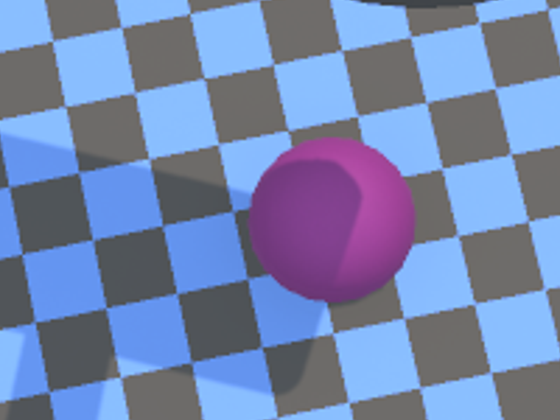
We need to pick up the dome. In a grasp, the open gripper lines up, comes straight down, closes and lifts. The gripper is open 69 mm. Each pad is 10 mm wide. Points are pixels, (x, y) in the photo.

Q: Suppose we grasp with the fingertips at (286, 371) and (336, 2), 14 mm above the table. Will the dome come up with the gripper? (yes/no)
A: no
